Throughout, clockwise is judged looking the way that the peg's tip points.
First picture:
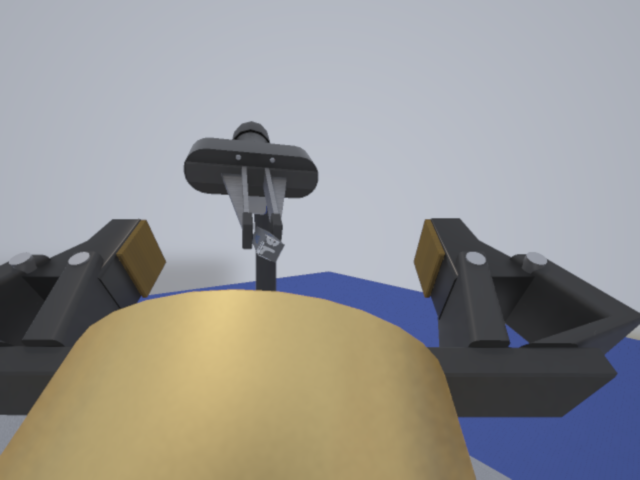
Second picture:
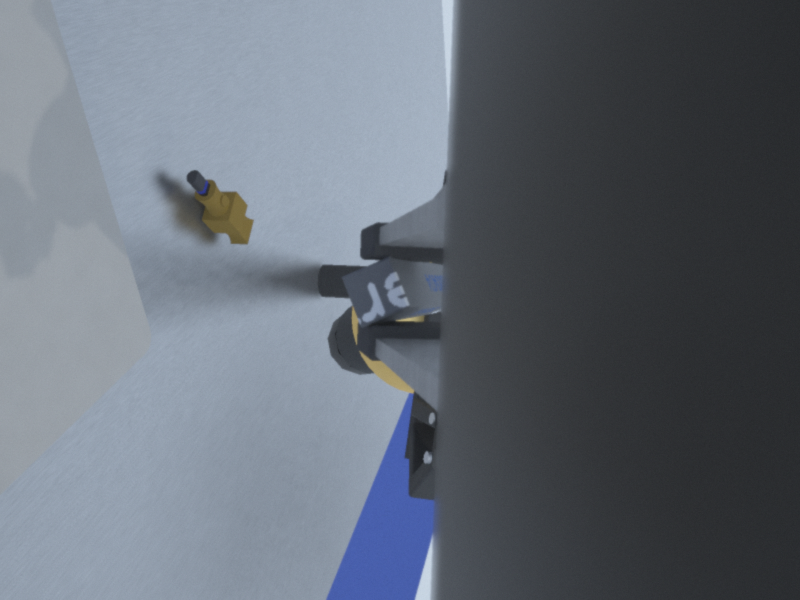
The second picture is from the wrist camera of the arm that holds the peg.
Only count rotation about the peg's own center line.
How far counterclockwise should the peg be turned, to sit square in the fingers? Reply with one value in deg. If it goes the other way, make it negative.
-24
